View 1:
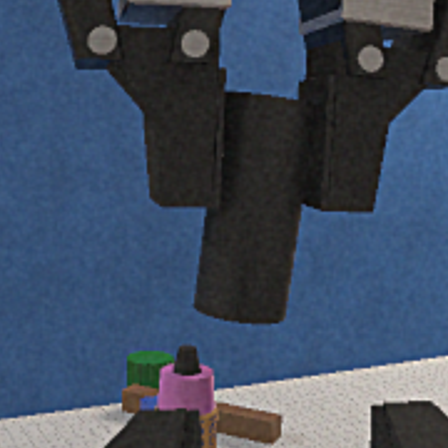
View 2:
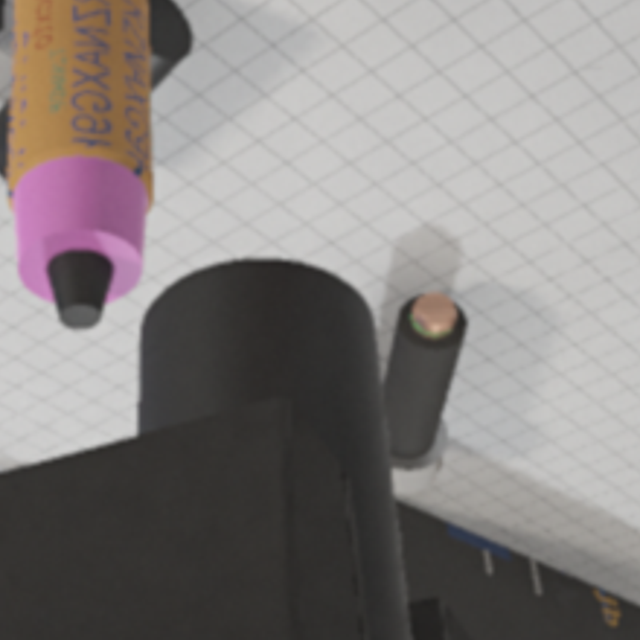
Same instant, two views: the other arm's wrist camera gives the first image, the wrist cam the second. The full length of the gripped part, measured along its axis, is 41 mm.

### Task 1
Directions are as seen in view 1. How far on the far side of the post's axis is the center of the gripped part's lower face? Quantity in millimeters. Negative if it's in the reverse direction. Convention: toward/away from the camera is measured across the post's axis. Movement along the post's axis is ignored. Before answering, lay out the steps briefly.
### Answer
View 1: leading end at (239, 312), post at (187, 347)
View 2: leading end at (256, 334), post at (80, 318)
Let g be the gap along the axis, d the offset away from view 1's camera, and s the offset to the right in view 1
s ≈ 10.2 mm
In view 1 it looks 6.8 mm out along the axis: 0.96 g + 0.28 d - 0.01 s = 6.8
In view 2 it looks 13.3 mm across the axis (right is positive): -0.96 d - 0.29 s = 13.3
Solving: g = 12.1 mm, d = -16.9 mm
Answer: -16.9

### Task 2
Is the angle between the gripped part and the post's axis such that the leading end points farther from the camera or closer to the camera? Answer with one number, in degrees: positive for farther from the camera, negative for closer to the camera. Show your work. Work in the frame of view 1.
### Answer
If it were straight, the gripped part would be seen about 77° from end-on
It's seen about 78° from end-on
Its back end leans 78 - 77 = 1° farther from the camera, so its leading end points closer to the camera
Answer: -1

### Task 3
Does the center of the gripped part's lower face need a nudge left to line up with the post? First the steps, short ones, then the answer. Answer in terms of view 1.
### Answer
Leading end at (239, 312), post at (187, 347)
Gap along the axis ≈ 12.1 mm
Pushed straight on, it lands at (236, 373)
Its miss has a component of 49.8 px right
Scale that way ≈ 4.89 px/mm
Offset = 49.8 / 4.89 = 10.2 mm
Answer: Yes
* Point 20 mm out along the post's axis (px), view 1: (190, 255)
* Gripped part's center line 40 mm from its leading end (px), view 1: (269, 101)
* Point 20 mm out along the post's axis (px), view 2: (79, 519)
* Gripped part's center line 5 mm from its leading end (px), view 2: (258, 386)
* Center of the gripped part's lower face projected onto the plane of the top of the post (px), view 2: (246, 210)

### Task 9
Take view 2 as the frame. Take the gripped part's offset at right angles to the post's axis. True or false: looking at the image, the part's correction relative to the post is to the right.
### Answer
False

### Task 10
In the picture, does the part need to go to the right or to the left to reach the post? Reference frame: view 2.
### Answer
It needs to go to the left.
